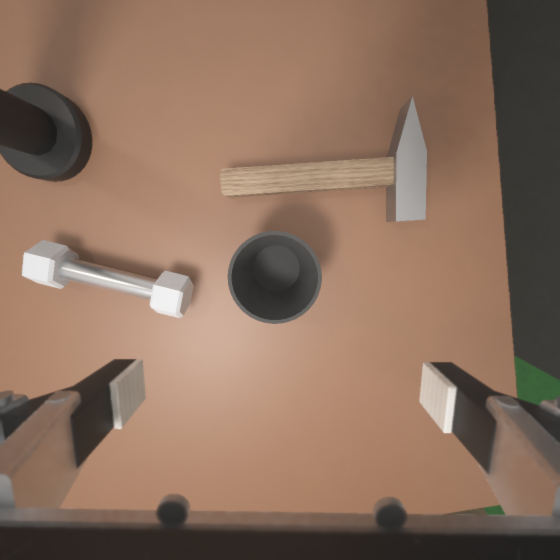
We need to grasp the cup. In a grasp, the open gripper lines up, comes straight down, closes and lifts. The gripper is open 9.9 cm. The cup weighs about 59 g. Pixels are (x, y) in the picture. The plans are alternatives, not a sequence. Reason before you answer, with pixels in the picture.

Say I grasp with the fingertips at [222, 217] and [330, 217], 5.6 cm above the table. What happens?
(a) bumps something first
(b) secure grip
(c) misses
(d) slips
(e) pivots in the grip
Way in: clear.
Between the pads: nothing. They close 0.4 cm to the side of it.
Answer: c

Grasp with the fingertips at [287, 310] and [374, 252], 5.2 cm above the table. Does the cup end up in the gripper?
Way in: a finger hits the cup at [288, 321].
Answer: No.
